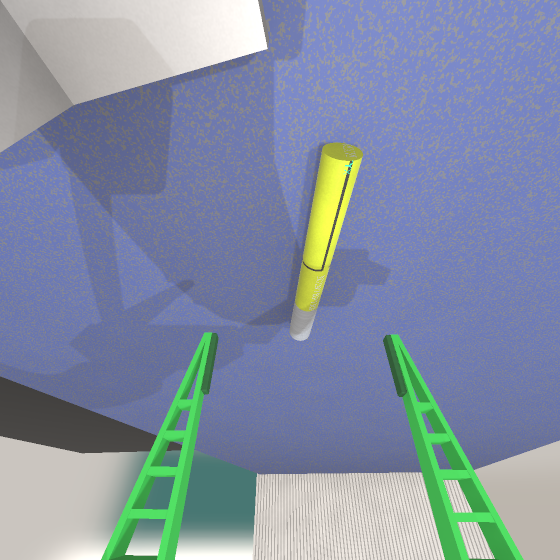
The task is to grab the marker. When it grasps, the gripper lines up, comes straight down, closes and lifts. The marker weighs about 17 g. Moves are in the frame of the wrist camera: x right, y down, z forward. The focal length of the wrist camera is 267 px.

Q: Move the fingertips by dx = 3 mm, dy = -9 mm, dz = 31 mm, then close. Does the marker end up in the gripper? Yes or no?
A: No
